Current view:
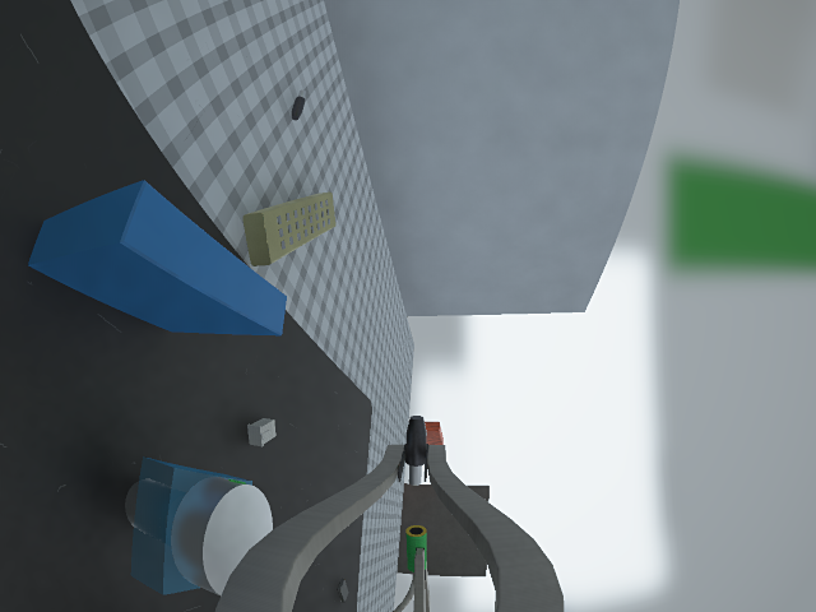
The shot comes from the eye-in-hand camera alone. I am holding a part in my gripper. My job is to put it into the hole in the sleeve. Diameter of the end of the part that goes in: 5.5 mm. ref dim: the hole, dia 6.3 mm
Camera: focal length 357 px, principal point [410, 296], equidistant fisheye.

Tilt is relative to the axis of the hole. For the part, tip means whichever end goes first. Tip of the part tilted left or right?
Left
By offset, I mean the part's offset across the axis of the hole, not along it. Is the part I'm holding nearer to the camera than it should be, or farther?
It's farther than it should be.
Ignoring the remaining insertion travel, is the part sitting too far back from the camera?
Yes.
